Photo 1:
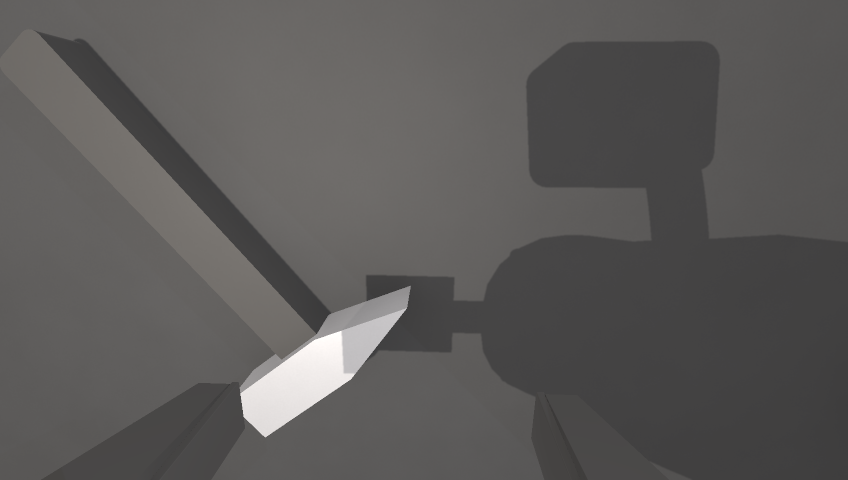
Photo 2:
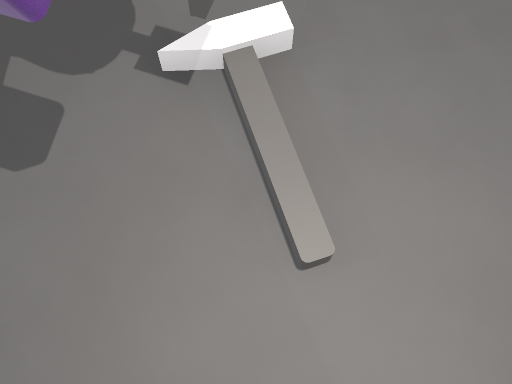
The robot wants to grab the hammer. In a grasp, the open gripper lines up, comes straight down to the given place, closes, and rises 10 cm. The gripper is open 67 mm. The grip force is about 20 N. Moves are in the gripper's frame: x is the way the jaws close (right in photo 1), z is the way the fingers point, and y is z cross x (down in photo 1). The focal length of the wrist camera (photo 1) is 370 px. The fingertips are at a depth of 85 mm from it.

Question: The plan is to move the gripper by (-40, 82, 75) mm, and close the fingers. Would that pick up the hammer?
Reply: No
